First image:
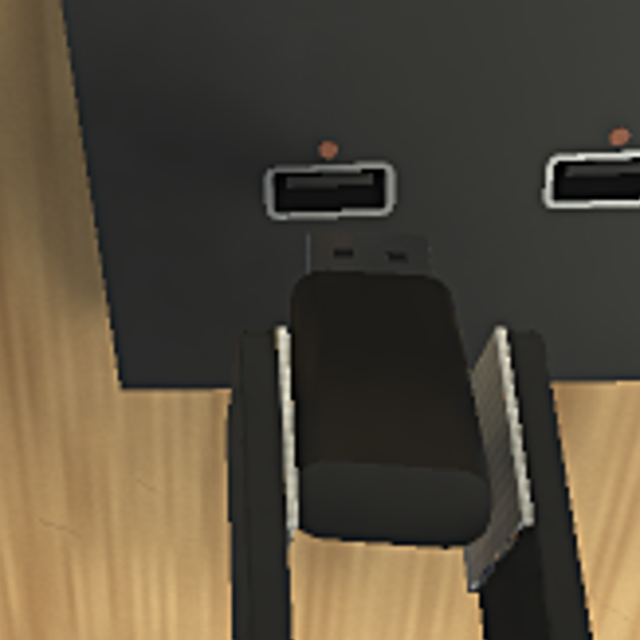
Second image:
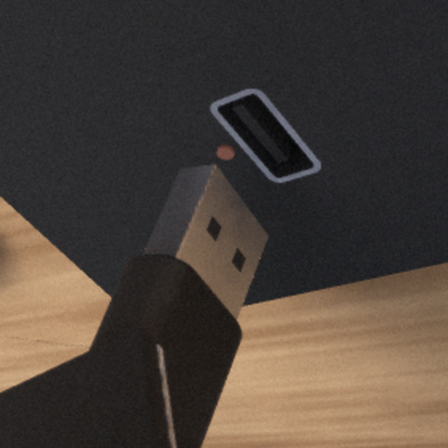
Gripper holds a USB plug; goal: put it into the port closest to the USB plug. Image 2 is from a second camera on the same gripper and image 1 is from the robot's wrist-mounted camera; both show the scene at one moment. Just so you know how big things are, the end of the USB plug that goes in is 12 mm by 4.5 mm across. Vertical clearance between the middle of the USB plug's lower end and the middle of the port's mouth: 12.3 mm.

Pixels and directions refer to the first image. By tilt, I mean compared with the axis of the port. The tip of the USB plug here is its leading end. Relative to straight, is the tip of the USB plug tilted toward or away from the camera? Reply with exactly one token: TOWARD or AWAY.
AWAY
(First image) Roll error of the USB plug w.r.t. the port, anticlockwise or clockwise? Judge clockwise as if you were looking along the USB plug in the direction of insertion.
clockwise
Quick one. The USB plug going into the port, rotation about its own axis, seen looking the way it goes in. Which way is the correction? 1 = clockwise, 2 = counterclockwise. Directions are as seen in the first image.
2
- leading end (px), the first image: [365, 250]
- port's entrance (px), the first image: [329, 191]
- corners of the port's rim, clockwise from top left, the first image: [271, 173], [387, 168], [386, 208], [273, 213]
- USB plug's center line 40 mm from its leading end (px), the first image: [386, 474]
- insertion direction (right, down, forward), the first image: [0.10, -0.62, 0.78]
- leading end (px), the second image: [225, 201]
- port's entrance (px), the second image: [266, 137]
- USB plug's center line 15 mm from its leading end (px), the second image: [177, 321]
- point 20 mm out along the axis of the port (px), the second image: [230, 280]
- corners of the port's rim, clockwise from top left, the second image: [214, 107], [255, 92], [316, 166], [276, 179]
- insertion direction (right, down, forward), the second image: [0.30, -0.82, 0.48]
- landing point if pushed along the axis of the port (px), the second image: [248, 116]
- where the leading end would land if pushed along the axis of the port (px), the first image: [361, 189]
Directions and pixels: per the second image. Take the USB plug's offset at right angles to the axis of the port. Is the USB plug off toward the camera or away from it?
toward
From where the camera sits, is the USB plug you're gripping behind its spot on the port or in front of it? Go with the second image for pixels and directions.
In front
